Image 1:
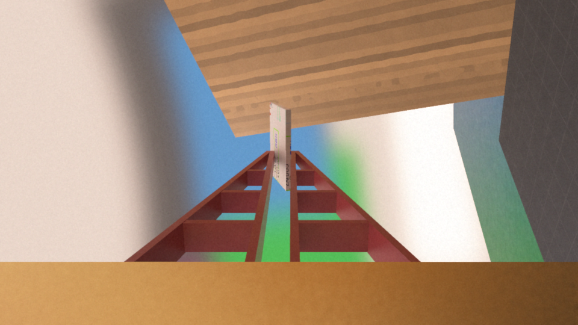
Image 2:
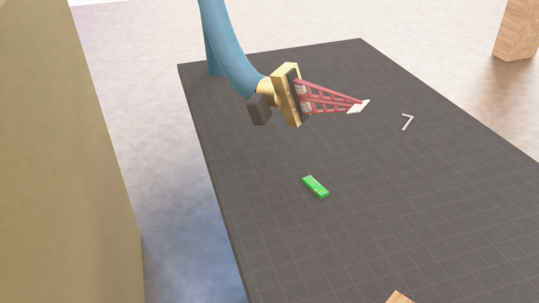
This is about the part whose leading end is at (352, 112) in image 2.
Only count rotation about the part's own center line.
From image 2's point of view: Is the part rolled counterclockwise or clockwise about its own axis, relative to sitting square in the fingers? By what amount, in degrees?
Counterclockwise, 17°
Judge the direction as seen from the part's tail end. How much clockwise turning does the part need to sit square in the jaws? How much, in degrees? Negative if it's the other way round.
-17
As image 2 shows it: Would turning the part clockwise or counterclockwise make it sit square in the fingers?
Clockwise
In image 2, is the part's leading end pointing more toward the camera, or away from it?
Toward
